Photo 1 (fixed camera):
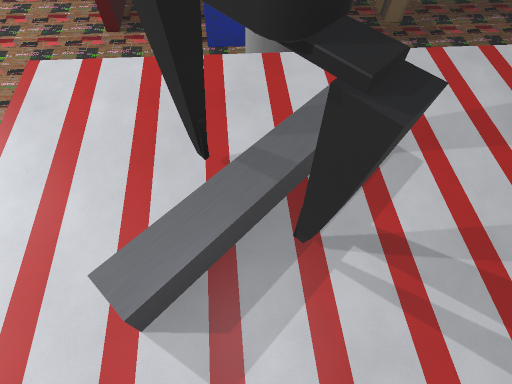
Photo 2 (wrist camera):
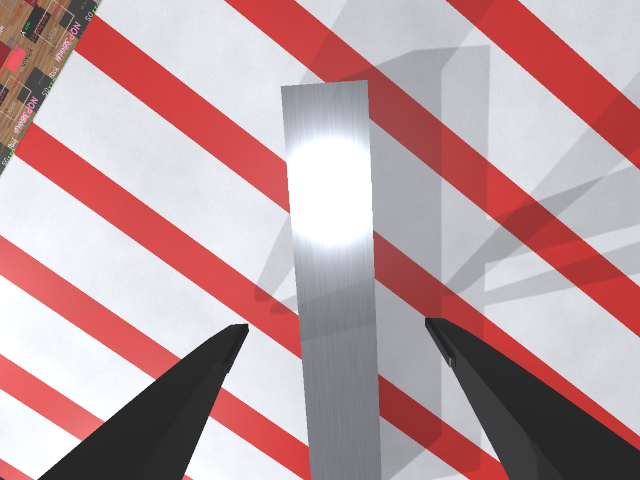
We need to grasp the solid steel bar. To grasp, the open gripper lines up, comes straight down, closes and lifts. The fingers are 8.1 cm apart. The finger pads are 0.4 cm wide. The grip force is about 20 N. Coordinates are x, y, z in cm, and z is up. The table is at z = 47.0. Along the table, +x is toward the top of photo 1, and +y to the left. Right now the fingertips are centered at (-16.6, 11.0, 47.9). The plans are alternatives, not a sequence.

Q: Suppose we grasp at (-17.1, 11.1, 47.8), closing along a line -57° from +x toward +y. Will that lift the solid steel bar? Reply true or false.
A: false

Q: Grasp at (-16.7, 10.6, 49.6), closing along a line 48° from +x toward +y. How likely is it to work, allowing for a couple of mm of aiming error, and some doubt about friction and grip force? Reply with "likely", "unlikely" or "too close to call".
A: too close to call

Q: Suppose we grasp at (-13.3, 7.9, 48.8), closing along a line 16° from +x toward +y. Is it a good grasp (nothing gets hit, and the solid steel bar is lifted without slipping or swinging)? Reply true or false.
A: false

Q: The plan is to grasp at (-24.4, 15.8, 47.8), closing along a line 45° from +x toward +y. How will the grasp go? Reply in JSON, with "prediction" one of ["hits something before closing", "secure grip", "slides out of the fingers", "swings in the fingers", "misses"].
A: {"prediction": "swings in the fingers"}
